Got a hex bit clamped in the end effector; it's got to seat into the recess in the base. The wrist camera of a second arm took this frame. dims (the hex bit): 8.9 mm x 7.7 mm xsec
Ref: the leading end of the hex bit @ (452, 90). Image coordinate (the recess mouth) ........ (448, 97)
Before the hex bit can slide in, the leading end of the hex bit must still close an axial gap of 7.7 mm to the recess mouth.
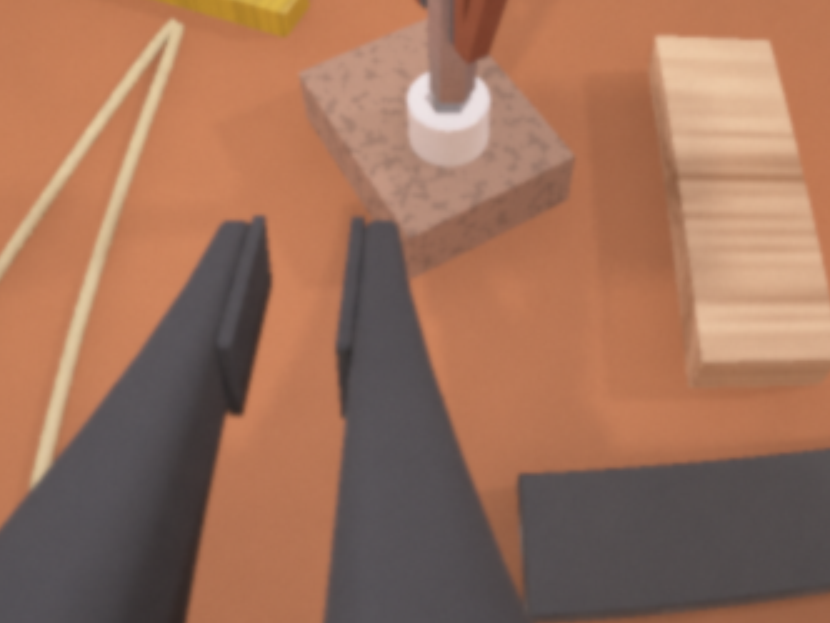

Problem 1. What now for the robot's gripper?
Move the hex bit 1 mm left and 5 mm to the far side. Then push it straight in.

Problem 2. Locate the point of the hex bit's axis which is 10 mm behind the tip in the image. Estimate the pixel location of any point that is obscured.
(452, 53)

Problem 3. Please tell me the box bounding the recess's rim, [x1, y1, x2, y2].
[425, 81, 471, 113]

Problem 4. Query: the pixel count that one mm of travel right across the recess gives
5.1

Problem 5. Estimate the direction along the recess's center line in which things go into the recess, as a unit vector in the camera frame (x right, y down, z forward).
[0.01, 0.59, 0.81]

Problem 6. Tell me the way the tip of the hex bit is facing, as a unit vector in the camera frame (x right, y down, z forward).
[-0.01, 0.58, 0.81]

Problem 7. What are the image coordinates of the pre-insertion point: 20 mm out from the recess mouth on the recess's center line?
(447, 24)

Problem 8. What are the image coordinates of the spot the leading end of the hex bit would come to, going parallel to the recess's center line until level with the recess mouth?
(452, 116)

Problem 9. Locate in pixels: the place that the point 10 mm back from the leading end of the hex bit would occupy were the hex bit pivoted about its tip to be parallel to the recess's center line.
(451, 53)
